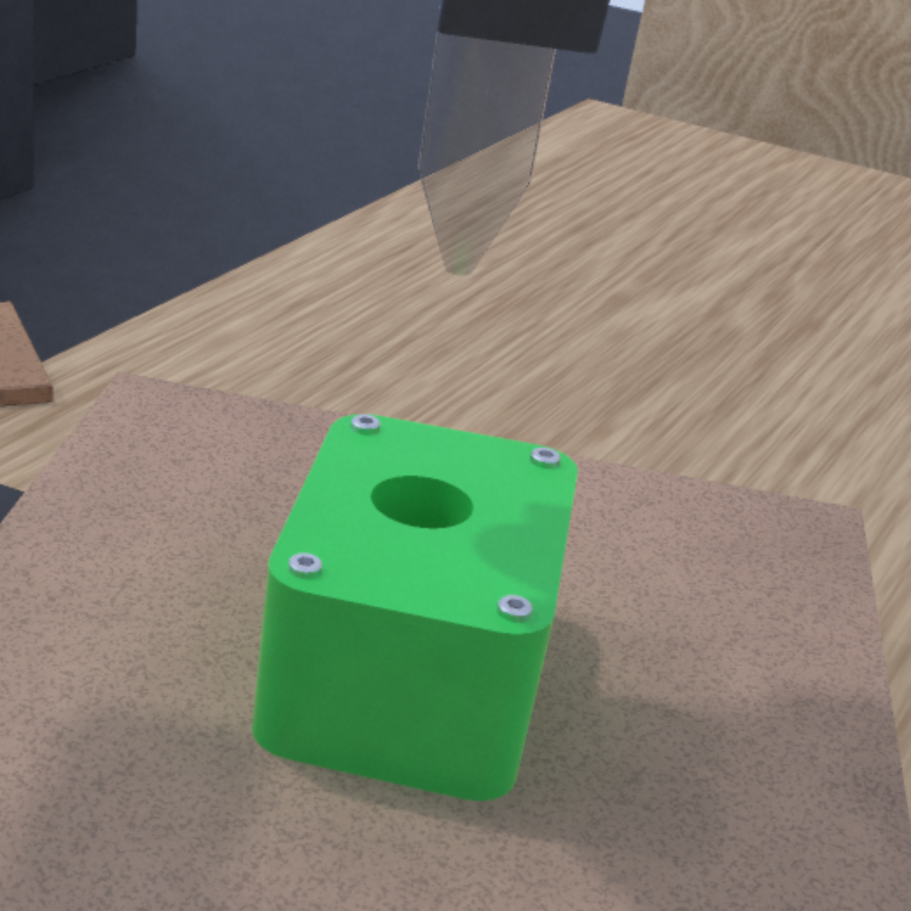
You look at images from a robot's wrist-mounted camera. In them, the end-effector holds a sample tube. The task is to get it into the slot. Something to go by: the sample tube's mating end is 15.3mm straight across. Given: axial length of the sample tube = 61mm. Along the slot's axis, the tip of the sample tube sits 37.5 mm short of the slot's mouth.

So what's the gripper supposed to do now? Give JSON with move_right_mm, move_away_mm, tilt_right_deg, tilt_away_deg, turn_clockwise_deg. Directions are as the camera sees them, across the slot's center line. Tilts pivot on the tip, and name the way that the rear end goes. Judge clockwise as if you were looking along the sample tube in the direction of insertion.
{"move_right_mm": 0.2, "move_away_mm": 0.0, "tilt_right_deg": 0, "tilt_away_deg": 0, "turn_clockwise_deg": 0}
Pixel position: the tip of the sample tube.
(458, 270)
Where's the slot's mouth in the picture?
(422, 501)
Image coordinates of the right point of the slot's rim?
(473, 509)
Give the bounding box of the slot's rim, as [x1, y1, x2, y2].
[370, 475, 473, 528]
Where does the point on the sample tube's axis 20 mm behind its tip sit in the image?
(482, 126)
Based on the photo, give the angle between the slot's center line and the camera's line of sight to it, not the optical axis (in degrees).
60 degrees
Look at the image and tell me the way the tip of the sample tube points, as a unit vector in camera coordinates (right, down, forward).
[-0.07, 0.82, 0.57]
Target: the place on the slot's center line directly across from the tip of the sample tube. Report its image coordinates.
(460, 270)
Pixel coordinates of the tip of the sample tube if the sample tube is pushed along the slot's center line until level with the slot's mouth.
(420, 501)
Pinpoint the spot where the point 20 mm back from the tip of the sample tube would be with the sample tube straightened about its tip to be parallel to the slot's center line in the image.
(482, 126)
